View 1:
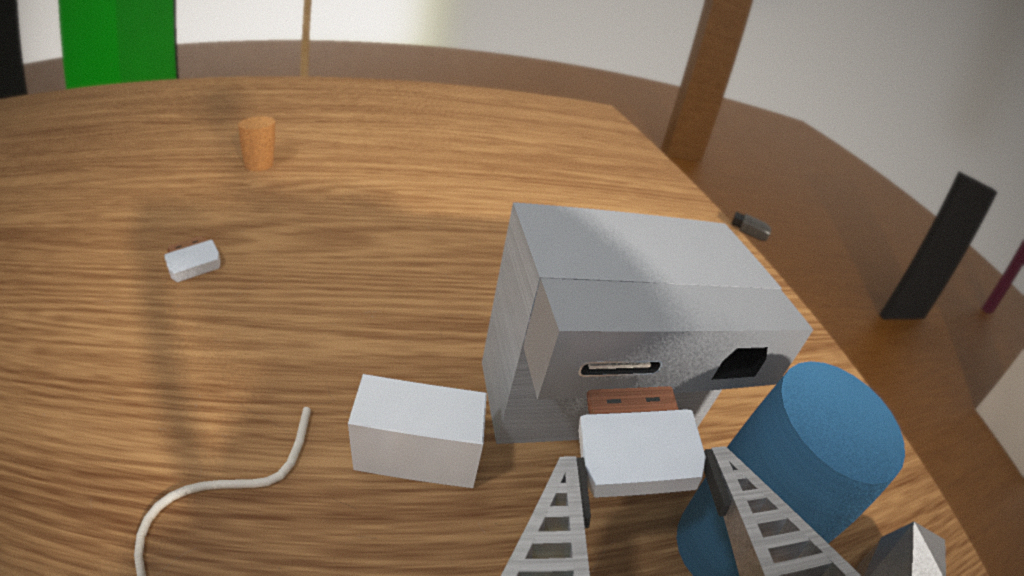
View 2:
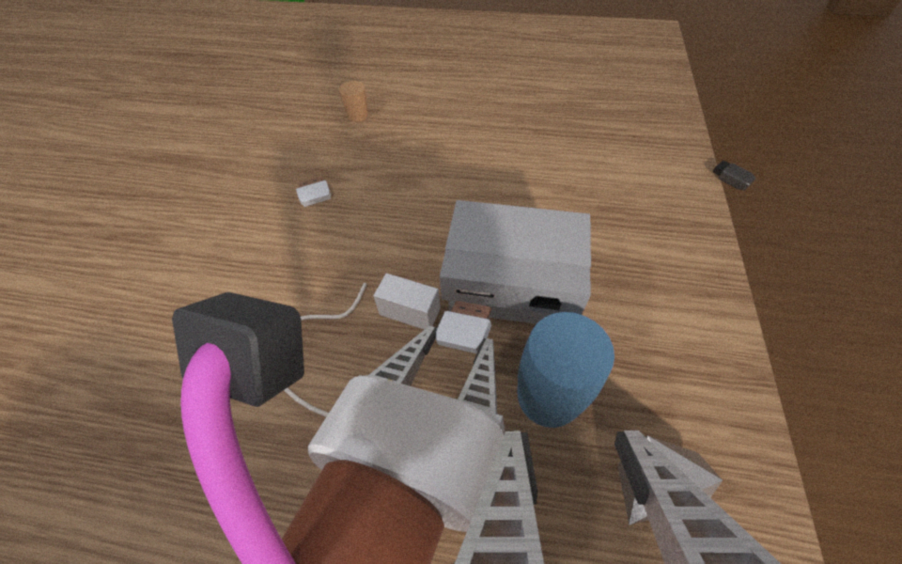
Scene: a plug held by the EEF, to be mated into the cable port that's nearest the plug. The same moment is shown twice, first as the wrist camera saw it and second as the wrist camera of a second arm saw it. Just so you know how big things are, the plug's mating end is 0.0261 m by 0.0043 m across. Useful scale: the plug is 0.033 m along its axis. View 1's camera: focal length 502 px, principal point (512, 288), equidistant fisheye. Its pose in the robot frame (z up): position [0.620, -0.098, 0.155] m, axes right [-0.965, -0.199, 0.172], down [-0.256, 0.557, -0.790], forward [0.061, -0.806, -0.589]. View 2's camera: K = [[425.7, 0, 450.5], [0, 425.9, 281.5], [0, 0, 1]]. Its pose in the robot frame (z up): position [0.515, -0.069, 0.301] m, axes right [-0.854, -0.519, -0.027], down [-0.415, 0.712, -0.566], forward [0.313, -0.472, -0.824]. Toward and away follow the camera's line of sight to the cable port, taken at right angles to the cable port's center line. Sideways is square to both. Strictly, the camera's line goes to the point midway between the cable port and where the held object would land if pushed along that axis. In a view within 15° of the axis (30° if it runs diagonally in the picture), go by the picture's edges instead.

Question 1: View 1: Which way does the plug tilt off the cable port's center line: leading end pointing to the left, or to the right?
right
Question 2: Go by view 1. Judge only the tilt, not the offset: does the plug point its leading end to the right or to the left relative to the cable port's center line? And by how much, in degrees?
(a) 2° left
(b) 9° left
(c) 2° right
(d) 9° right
d
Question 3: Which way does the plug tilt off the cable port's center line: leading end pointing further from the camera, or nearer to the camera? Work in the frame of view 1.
further
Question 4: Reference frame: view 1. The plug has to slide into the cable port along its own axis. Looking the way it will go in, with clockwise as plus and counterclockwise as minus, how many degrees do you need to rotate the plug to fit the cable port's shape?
+12°
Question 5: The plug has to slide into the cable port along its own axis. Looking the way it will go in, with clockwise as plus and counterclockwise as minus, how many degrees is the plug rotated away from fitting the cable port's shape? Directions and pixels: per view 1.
-12°
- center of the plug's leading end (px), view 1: (630, 392)
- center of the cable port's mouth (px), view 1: (621, 368)
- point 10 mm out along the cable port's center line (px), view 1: (632, 393)
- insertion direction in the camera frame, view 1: [-0.17, -0.61, 0.77]
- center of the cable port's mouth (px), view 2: (474, 293)
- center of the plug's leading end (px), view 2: (473, 305)
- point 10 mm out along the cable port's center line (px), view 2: (472, 305)
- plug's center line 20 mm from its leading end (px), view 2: (463, 329)
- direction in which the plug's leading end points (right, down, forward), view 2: [0.35, -0.77, 0.53]
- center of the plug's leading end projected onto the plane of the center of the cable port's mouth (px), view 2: (475, 294)
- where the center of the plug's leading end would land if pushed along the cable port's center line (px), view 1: (621, 371)
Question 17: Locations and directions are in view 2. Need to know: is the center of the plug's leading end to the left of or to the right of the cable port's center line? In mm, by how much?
0 mm
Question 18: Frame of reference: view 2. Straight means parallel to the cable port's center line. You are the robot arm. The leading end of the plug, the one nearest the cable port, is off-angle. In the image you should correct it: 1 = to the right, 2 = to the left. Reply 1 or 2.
2
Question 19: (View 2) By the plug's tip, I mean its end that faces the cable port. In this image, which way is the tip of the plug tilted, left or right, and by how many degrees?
Right, 11 degrees
